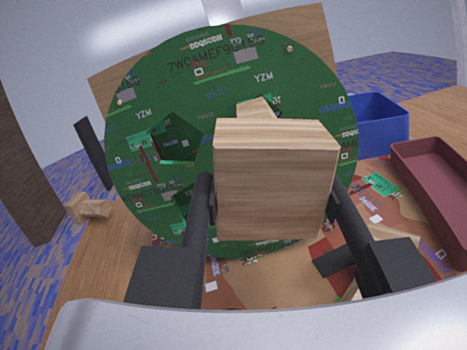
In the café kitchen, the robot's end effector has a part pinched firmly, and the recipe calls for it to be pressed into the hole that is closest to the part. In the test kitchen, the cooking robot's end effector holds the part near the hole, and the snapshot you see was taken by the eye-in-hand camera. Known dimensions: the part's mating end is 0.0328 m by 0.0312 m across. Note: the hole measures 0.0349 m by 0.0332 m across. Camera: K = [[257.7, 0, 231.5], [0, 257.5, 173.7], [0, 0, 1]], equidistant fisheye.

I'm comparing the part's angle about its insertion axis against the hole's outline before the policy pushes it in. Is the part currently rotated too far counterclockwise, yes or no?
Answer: No.

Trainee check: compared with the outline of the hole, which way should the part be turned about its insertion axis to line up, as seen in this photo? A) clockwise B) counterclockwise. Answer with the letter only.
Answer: B

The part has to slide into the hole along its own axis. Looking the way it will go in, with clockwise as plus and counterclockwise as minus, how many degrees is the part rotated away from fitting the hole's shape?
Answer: +16°

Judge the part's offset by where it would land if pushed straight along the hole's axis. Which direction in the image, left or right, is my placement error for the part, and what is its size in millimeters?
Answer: Left, 3.2 mm

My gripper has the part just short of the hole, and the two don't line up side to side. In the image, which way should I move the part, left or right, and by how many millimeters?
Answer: Right, 3.2 mm

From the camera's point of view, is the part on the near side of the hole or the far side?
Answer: The near side.

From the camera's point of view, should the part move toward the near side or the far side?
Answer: Toward the far side.

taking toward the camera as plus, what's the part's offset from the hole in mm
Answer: +2.5 mm

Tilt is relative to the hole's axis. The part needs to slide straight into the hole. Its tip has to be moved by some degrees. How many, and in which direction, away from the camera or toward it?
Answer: 2 degrees, away from the camera.
